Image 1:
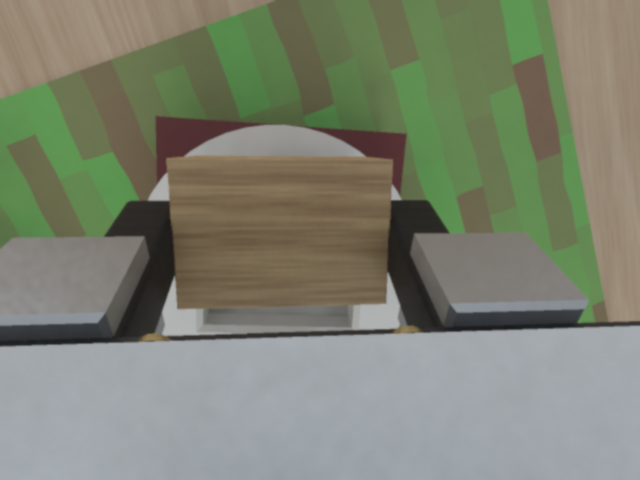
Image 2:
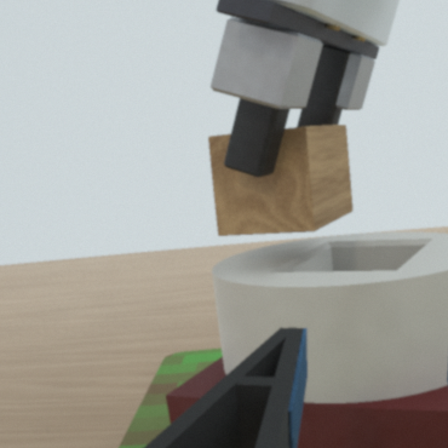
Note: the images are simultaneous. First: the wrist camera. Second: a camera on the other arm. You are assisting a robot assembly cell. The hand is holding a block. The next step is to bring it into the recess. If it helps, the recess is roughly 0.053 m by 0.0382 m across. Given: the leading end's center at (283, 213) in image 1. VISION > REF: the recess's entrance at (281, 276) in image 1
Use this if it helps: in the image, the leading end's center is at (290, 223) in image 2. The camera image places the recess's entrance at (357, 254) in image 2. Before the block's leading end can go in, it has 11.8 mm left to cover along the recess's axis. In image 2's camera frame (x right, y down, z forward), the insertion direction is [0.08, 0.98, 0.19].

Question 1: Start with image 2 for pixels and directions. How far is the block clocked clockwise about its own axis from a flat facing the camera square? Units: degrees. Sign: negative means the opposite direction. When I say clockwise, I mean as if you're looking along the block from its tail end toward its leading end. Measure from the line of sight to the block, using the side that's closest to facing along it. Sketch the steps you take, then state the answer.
Across its leading end, its midline runs from (246, 225) to (335, 220)
Square to the camera, that would run from (242, 227) to (337, 218)
So it's rolled about 20° clockwise
=> +20
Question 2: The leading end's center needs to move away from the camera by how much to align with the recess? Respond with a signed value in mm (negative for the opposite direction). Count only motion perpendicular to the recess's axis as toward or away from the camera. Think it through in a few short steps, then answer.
Image 2: leading end at (290, 223), recess at (357, 254)
Image 1: leading end at (283, 213), recess at (281, 276)
Let g be the gap along the axis, d the offset away from image 2's camera, and s the offset to the right in image 2
s ≈ -22.5 mm
In image 2 it looks 12.8 mm out along the axis: 0.98 g + 0.17 d + 0.01 s = 12.8
In image 1 it looks 0.4 mm across the axis (right is positive): 0.95 d + 0.32 s = 0.4
Solving: g = 11.9 mm, d = 8.0 mm
=> -8.0
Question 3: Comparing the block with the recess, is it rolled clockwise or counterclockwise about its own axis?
counterclockwise
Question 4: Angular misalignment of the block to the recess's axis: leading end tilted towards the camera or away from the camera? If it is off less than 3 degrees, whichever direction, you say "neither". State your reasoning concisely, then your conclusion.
If it were straight, the block would be seen about 83° from end-on
It's seen about 83° from end-on
Its tail end leans 83 - 83 = 0°
=> neither
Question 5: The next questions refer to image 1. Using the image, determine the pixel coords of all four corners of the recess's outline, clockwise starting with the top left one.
(202, 218), (361, 225), (352, 329), (202, 327)
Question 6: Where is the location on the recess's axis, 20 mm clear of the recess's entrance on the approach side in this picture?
(281, 297)
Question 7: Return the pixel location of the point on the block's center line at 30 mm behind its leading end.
(283, 233)
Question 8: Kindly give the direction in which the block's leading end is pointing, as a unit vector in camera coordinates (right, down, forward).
[-0.09, -0.22, 0.97]
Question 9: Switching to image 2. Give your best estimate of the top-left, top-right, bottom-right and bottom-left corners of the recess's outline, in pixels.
(276, 271), (330, 242), (427, 239), (392, 269)
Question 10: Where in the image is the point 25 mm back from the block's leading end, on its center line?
(283, 152)
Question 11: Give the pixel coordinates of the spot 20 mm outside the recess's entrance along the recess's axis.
(352, 196)
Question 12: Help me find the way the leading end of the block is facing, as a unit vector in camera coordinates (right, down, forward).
[0.08, 0.98, 0.19]
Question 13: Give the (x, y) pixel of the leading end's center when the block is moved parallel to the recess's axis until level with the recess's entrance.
(293, 255)
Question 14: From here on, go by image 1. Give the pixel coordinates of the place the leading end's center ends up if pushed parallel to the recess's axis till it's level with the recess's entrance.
(283, 207)
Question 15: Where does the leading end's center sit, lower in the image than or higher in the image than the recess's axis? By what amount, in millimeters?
higher, 23.9 mm
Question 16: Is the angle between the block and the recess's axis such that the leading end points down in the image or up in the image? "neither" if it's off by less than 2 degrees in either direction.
neither
